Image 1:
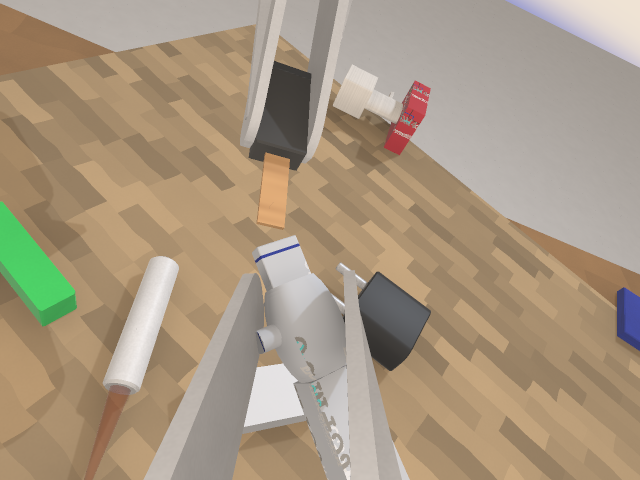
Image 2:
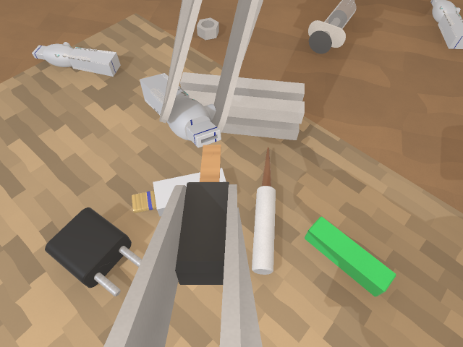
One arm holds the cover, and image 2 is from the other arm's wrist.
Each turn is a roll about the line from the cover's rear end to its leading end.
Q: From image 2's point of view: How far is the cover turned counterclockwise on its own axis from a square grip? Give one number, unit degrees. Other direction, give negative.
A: 29
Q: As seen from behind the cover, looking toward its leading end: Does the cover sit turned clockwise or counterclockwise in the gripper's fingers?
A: clockwise
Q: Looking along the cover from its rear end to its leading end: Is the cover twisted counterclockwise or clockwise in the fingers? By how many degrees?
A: clockwise, 29°
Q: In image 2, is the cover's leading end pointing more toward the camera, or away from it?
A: toward
